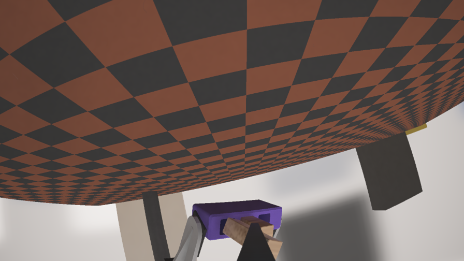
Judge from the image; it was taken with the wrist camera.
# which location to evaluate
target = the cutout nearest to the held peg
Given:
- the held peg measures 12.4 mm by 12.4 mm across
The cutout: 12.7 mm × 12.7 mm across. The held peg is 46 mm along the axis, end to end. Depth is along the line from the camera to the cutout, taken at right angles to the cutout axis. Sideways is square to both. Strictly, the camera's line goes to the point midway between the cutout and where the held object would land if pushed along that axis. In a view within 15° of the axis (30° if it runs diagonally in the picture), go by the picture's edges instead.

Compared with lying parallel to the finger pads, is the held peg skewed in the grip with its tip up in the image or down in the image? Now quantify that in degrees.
0°

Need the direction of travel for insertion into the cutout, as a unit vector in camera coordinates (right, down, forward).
[-0.53, 0.02, 0.85]

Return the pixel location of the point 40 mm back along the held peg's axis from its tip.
[265, 246]

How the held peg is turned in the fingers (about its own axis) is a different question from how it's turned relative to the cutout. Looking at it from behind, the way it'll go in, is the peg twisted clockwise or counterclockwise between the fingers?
clockwise

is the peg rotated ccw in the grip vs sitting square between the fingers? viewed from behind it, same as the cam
no

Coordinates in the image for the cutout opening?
[227, 226]

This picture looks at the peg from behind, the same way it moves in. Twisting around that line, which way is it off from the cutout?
Clockwise.

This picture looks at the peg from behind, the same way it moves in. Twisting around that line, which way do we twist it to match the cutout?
Counterclockwise.

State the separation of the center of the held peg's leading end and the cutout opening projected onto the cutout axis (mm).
2.5 mm

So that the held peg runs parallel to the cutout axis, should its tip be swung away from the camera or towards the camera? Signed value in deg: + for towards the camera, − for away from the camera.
+1

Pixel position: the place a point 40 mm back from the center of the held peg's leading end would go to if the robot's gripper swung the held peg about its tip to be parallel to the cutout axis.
[266, 246]

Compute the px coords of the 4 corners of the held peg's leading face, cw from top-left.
[228, 217], [240, 220], [235, 234], [222, 231]

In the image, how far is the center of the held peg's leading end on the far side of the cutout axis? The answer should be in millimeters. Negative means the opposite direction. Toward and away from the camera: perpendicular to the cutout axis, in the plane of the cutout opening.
+1.2

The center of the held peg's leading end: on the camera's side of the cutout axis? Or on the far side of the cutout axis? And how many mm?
far side, 1.2 mm

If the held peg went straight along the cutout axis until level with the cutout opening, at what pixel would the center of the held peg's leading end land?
[229, 225]

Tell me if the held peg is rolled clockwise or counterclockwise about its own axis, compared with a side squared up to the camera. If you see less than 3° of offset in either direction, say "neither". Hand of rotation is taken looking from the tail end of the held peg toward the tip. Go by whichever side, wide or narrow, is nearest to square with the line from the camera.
counterclockwise

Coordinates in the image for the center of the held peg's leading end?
[231, 226]

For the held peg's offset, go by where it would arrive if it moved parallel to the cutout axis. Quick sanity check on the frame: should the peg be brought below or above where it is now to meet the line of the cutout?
Below

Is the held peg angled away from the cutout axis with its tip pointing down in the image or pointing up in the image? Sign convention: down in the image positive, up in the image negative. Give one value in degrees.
-1
